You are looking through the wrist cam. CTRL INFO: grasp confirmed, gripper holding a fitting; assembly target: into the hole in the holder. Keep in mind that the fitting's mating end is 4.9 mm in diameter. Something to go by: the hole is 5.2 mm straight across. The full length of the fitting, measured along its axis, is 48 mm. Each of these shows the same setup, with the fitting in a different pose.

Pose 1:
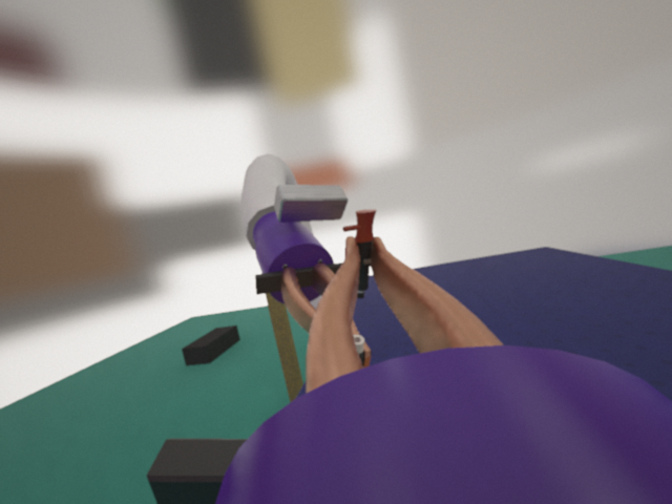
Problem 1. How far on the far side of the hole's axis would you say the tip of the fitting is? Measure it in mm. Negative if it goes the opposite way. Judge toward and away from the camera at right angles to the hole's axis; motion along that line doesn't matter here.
-1.4
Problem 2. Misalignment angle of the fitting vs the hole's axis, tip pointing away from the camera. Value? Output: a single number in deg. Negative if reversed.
0.0
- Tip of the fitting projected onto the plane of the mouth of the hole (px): (356, 341)

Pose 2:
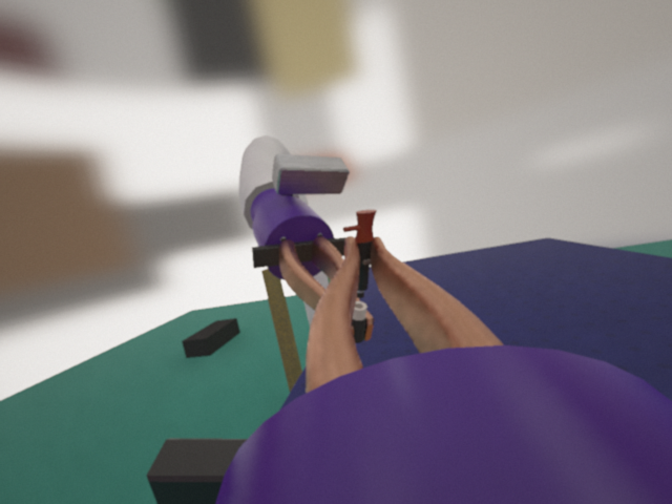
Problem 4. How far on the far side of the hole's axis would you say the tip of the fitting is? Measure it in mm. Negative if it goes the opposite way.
0.1
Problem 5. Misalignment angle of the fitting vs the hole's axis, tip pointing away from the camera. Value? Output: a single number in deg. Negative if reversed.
-0.1
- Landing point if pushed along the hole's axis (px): (358, 305)
